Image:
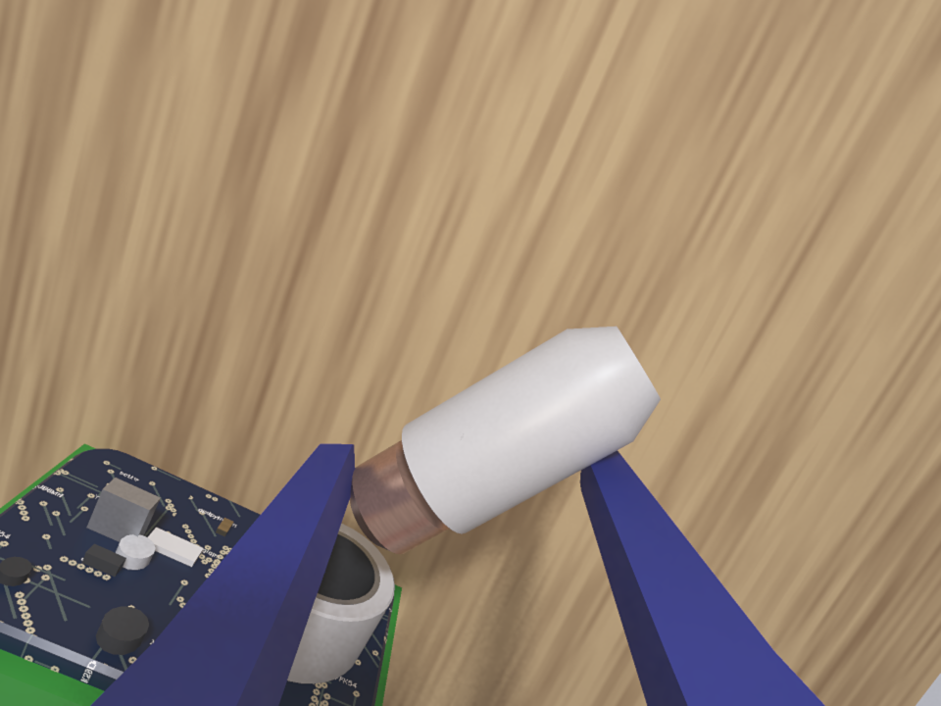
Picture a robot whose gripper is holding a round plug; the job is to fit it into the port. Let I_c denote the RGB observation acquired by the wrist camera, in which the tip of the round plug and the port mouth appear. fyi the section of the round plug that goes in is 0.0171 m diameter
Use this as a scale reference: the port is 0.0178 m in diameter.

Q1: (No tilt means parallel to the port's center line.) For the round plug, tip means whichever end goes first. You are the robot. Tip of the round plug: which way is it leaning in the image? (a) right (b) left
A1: b

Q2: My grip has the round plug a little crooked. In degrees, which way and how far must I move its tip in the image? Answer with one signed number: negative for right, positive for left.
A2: -29°

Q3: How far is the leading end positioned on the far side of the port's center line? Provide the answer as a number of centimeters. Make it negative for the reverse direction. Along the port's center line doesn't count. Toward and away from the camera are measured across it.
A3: -0.1
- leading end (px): (370, 515)
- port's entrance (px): (330, 562)
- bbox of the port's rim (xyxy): [283, 528, 374, 600]
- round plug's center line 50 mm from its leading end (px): (623, 371)
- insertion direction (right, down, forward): [-0.47, 0.84, 0.27]
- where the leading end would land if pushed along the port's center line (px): (339, 570)
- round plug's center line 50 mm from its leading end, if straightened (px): (510, 264)
